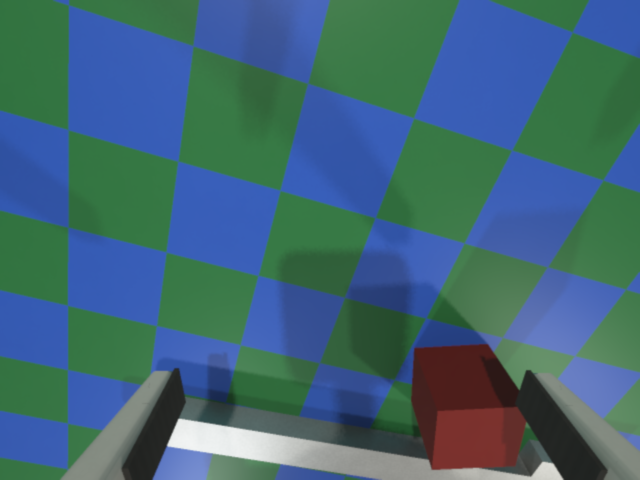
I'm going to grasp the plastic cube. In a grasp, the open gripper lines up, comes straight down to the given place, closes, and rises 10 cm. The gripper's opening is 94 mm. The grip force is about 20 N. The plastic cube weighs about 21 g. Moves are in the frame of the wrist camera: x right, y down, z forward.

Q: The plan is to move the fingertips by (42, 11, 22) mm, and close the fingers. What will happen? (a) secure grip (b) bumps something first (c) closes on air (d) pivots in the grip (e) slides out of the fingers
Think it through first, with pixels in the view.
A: Open fingertips: (330, 387) and (601, 389)
Their height above the table: 18 mm
Way in: clear.
The fingers overlap it by 11 mm from their tips.
Width at the pads: 28 mm
Once gripped, the pads press on it head-on.
Weight: about 21 g
Center of mass: (461, 403), 12 mm horizontally from the middle of where it's gripped
The pads can hold that.
Answer: a
